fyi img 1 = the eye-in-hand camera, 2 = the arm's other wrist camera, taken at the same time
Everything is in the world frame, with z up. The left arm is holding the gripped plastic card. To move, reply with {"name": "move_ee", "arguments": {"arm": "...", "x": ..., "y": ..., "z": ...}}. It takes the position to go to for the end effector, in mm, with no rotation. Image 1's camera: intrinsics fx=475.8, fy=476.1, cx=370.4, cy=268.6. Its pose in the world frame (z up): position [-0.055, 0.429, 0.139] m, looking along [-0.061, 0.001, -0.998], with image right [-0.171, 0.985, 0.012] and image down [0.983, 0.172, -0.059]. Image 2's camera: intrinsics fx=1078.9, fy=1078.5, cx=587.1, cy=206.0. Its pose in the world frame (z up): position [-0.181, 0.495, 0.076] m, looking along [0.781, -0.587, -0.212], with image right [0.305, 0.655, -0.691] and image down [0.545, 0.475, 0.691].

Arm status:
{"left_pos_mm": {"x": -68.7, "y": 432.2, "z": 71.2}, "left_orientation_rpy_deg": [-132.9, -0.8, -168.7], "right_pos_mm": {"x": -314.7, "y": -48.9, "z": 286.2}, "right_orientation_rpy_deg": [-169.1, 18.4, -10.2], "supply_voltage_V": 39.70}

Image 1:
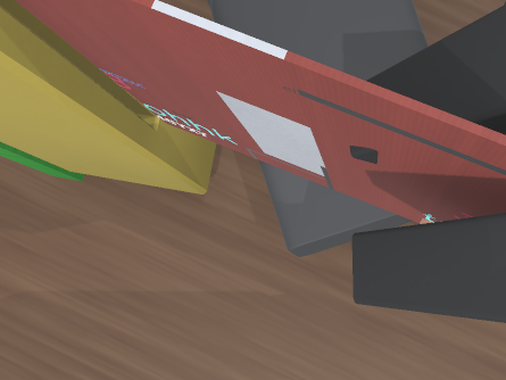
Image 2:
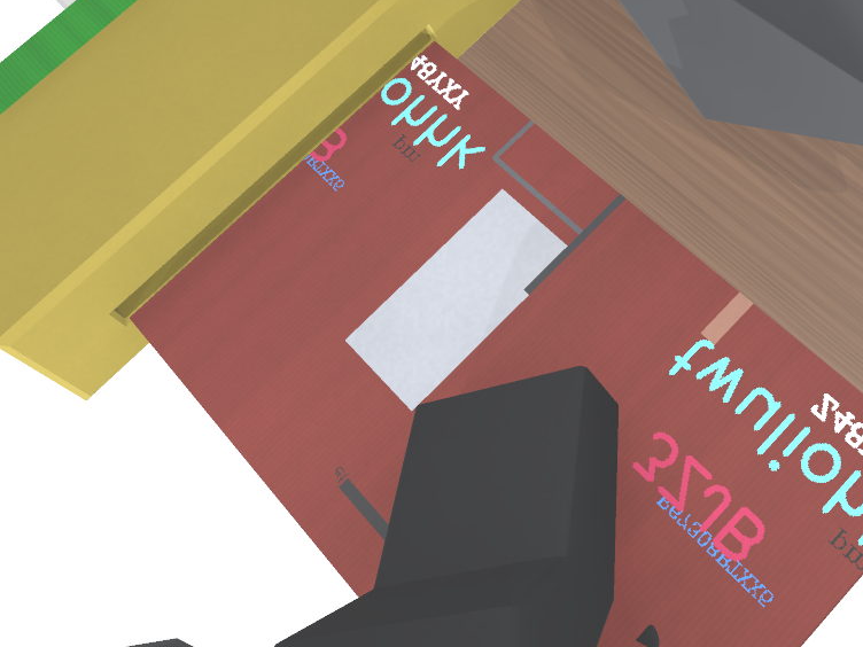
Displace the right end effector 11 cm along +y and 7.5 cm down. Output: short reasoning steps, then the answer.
Now at {"x": -314.7, "y": -48.9, "z": 286.2}
Move by {"x": 0.0, "y": 110.0, "z": -75.0}
x: -314.7 + 0.0 = -314.7
y: -48.9 + 110.0 = 61.1
z: 286.2 - 75.0 = 211.2
Answer: {"name": "move_ee", "arguments": {"arm": "right", "x": -314.7, "y": 61.1, "z": 211.2}}

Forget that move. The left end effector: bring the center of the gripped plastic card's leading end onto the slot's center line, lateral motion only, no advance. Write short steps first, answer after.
Now at {"x": -68.7, "y": 432.2, "z": 71.2}
Move by {"x": 0.1, "y": 0.0, "z": 0.0}
x: -68.7 + 0.1 = -68.6
y: 432.2 + 0.0 = 432.2
z: 71.2 + 0.0 = 71.2
Answer: {"name": "move_ee", "arguments": {"arm": "left", "x": -68.6, "y": 432.2, "z": 71.2}}

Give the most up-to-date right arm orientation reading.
[-169.1, 18.4, -10.2]
